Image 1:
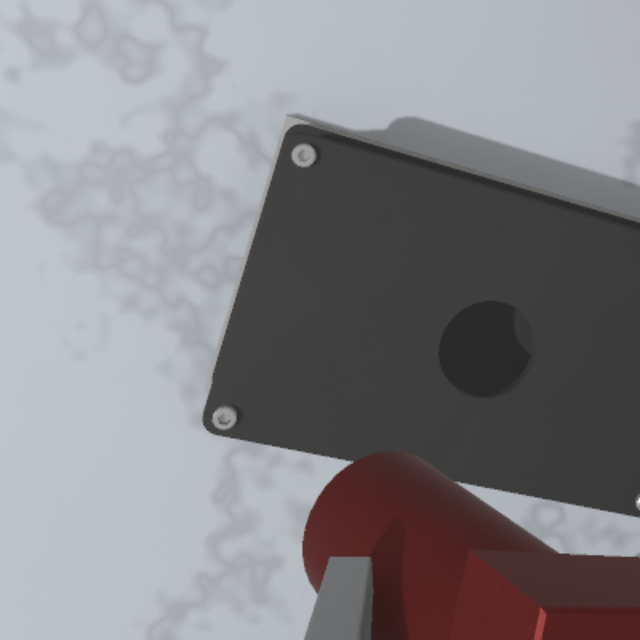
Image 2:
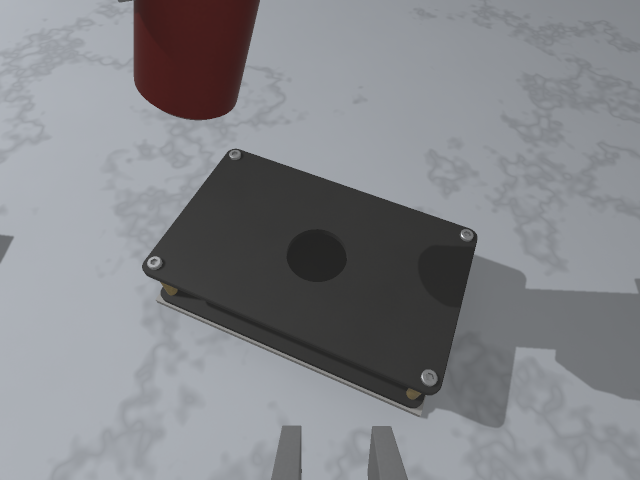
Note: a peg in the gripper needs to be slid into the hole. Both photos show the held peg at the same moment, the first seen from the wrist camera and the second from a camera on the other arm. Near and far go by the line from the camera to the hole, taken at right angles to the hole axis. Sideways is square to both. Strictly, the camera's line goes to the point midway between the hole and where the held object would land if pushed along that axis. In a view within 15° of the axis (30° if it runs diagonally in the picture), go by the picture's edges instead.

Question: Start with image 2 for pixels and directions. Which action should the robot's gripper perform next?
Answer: Swing the peg's back end 18 degrees left, pivoting on its tip. Move the peg 37.8 mm right and 9.0 mm towards the camera. Then push it straight in.
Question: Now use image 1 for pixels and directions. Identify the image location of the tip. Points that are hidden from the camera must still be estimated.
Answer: (374, 526)
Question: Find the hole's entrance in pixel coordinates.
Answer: (488, 349)
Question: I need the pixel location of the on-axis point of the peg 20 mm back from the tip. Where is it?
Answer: (425, 574)
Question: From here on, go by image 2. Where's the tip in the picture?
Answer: (187, 92)
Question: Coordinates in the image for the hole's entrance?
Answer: (317, 254)
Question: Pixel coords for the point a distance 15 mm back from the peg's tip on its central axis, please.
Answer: (193, 41)
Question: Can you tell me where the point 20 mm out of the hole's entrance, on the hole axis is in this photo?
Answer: (318, 229)
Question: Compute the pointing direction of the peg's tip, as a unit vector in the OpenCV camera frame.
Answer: [-0.34, 0.57, 0.75]
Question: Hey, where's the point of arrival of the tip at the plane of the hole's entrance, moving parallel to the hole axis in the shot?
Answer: (231, 247)
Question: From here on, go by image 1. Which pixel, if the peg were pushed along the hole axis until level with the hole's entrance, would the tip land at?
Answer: (345, 362)
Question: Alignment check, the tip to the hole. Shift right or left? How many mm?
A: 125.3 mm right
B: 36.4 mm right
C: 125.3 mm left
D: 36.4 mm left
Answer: B
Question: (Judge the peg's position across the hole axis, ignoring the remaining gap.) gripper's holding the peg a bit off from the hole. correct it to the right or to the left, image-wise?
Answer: to the right
